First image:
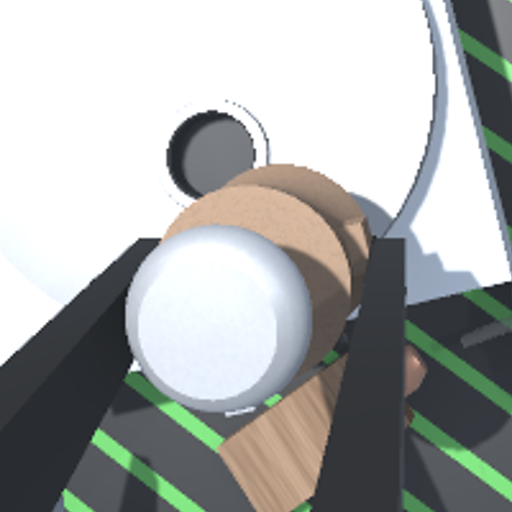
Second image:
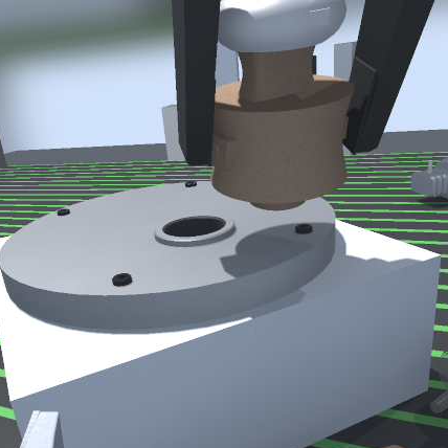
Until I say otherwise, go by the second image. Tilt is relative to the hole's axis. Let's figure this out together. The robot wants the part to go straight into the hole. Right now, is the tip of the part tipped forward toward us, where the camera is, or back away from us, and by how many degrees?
Back away from us, 9 degrees.
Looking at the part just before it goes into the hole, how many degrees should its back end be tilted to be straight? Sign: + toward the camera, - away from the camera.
-9°
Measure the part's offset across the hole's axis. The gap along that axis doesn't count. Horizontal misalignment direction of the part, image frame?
right
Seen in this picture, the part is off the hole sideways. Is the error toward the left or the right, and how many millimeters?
Toward the right, 26.0 mm
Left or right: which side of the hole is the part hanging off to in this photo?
right
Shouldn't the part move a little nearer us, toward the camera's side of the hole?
No
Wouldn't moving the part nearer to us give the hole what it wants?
No
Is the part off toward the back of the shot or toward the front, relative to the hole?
Toward the front
